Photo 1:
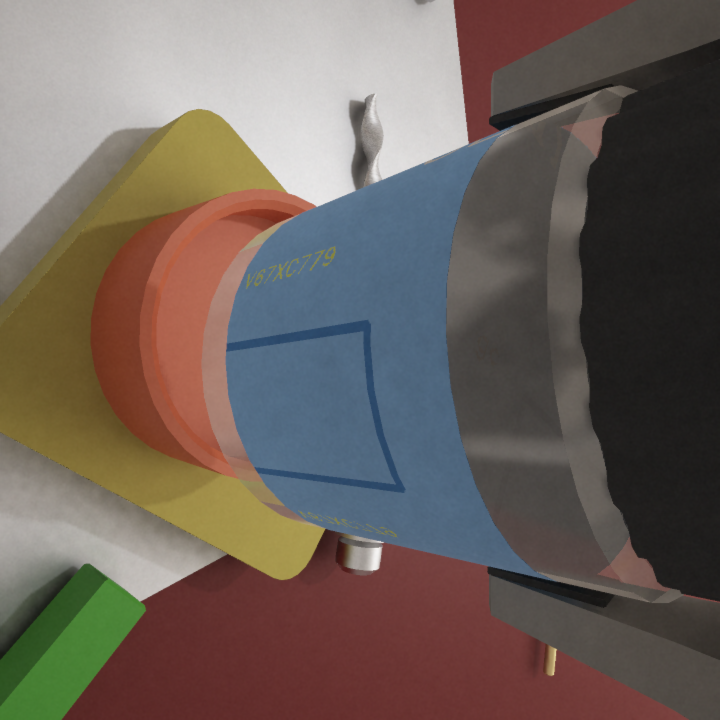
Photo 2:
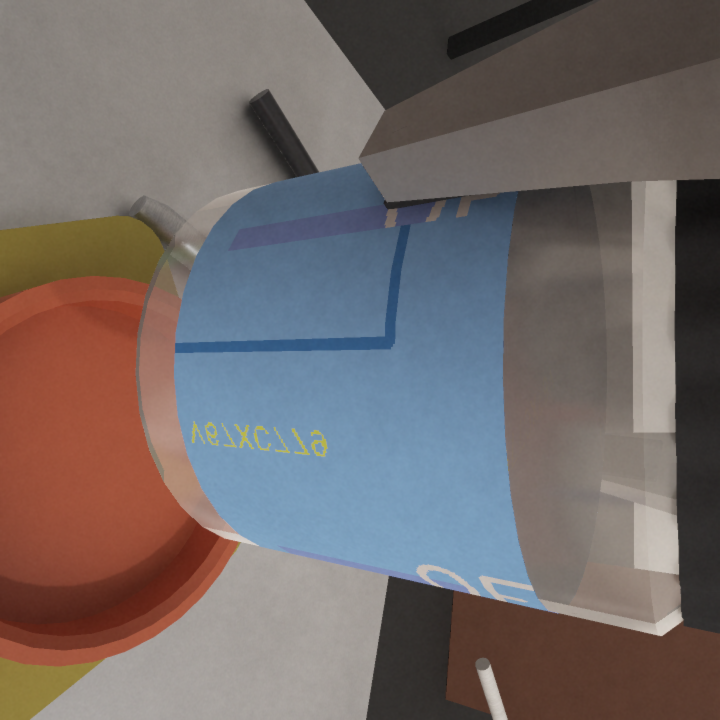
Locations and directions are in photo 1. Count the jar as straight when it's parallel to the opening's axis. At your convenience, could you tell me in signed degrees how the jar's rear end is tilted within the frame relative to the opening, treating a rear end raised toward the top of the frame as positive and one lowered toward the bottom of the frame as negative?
+5.6°

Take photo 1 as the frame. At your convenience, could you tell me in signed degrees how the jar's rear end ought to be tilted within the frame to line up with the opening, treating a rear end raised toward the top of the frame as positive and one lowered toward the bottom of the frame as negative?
-5.6°

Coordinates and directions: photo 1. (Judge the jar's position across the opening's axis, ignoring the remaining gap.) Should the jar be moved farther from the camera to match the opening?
Yes

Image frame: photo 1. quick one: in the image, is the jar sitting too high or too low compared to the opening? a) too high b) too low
b

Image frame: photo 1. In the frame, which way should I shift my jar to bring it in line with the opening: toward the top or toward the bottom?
top
